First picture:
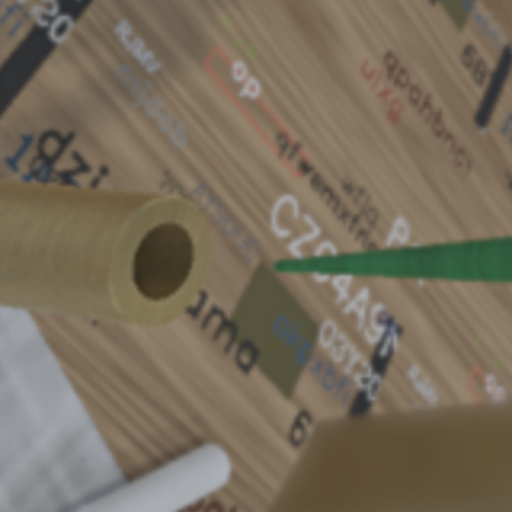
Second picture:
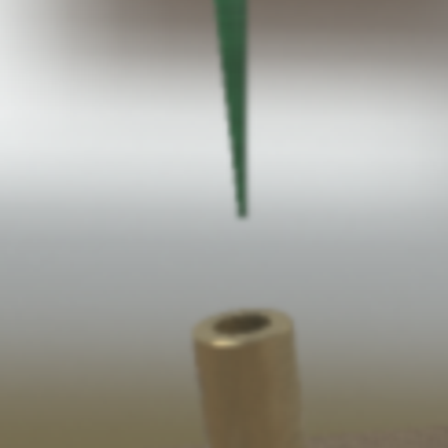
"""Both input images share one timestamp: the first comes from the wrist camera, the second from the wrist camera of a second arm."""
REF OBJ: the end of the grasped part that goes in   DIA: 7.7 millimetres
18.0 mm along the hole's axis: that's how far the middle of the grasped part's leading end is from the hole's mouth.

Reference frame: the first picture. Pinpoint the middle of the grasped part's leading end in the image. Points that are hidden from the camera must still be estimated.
[277, 266]
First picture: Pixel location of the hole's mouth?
[163, 261]
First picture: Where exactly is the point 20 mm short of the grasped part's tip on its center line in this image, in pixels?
[403, 262]
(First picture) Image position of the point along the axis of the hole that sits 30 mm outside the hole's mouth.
[338, 282]
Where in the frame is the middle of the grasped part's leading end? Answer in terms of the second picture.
[242, 218]
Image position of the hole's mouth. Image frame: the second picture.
[242, 324]
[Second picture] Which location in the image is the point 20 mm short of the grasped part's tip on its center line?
[235, 94]
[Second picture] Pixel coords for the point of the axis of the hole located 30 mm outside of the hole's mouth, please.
[220, 147]
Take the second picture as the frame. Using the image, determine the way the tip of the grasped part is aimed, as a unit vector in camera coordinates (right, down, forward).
[0.05, 0.96, 0.27]
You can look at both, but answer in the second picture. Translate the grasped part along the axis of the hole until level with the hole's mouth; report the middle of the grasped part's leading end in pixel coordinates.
[255, 323]
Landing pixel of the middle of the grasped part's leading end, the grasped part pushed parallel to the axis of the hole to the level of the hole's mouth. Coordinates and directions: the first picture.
[176, 254]
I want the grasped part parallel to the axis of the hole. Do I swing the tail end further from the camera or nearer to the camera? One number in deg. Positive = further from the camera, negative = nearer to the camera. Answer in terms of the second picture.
-5
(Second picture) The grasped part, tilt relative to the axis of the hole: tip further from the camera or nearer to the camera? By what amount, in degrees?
5° nearer
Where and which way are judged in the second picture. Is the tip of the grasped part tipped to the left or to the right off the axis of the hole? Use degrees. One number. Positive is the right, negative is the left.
-4
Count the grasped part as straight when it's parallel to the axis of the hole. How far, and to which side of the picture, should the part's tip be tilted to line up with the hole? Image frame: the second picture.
4° to the right
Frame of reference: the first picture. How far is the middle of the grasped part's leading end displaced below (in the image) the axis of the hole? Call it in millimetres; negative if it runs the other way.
-1.1
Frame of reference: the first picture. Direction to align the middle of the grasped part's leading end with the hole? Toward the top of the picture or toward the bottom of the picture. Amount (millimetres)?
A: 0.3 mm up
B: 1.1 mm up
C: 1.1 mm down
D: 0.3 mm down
C
